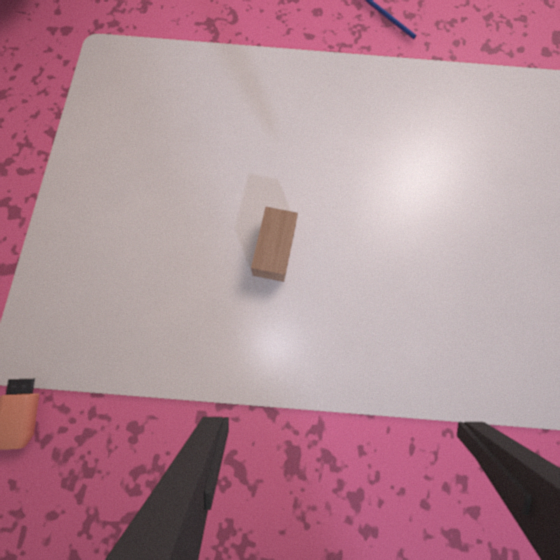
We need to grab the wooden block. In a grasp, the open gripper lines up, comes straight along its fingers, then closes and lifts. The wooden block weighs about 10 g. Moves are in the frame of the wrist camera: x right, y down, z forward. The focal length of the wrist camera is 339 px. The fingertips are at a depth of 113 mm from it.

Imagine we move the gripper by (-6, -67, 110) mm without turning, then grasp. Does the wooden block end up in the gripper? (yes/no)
yes

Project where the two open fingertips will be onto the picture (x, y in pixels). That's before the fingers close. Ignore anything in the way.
(244, 251) and (359, 254)

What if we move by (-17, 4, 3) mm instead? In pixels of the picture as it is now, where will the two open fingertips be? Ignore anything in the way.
(180, 430) and (402, 434)

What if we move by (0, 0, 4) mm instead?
(231, 418) and (449, 422)

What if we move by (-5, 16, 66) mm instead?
(238, 400) and (382, 403)

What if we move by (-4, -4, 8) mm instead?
(219, 402) and (433, 406)

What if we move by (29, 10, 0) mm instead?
(317, 455) and (543, 459)

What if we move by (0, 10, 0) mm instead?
(229, 452) and (456, 456)
